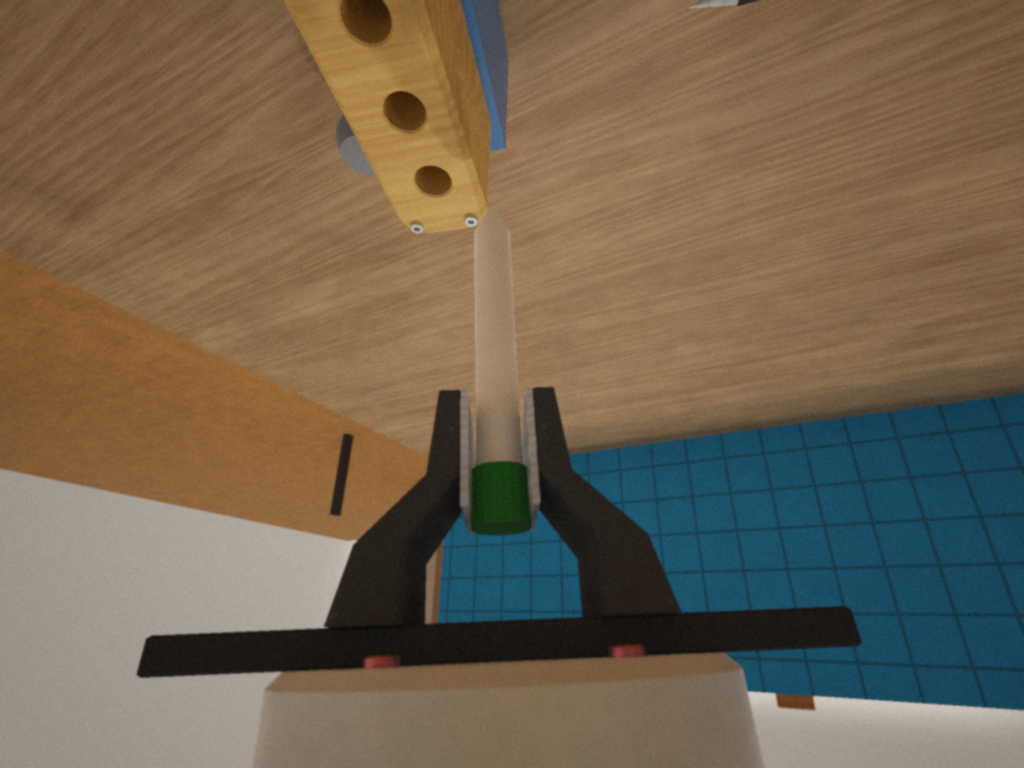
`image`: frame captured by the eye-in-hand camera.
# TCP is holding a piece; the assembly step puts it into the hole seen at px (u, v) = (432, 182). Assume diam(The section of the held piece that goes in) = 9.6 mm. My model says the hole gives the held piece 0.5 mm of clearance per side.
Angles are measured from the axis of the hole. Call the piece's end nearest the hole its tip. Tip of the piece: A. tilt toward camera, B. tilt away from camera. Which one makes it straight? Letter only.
A
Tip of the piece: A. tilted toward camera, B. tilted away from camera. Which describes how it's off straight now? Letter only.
B
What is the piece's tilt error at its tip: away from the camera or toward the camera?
The tip is off by 3° away from the camera.
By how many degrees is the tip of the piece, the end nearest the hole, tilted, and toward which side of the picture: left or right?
3° to the left
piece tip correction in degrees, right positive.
3
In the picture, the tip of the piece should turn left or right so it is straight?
right
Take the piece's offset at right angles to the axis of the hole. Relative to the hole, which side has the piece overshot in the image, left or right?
Right
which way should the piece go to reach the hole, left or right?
left
